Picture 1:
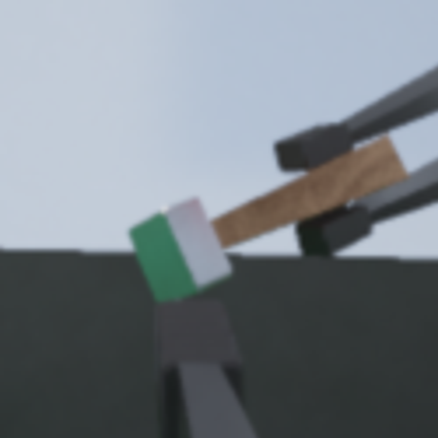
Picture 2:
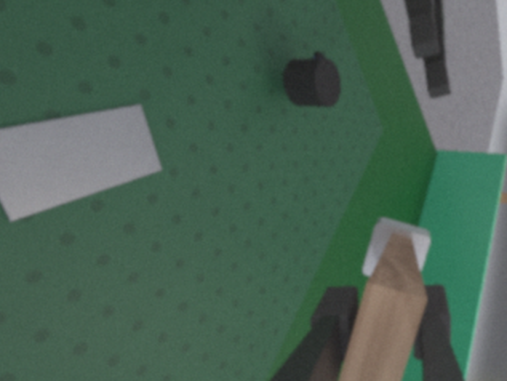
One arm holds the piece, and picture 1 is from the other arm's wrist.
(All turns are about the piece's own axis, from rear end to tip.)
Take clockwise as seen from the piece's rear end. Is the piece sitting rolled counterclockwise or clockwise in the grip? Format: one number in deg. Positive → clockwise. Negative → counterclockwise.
17
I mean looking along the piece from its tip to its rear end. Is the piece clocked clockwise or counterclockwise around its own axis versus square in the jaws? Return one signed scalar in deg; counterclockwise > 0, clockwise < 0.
17
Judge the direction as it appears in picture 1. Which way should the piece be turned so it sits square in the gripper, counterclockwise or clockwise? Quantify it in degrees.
17 deg clockwise
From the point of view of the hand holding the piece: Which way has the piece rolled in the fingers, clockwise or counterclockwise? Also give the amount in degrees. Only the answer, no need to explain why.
17 deg clockwise
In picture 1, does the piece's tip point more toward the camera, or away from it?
toward
